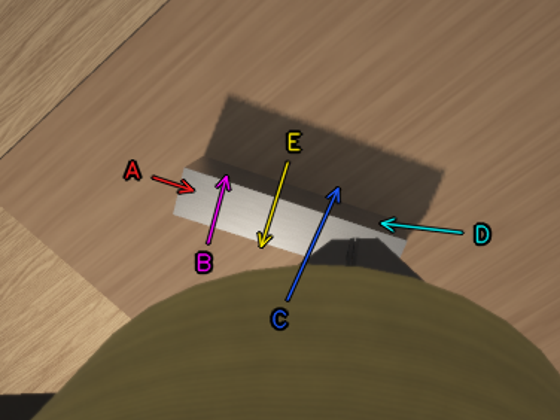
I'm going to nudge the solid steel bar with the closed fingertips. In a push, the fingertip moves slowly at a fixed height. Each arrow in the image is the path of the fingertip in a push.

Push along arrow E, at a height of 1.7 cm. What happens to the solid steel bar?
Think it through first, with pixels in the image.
The push goes from (287, 162) to (261, 246).
In the image, it goes mostly down.
The center of mass is at (296, 219).
The push's line passes left of the center of mass.
Pushing down, left of the center of mass, turns it counterclockwise.
Answer: It slides, and turns counterclockwise by about 35° (seen from above).
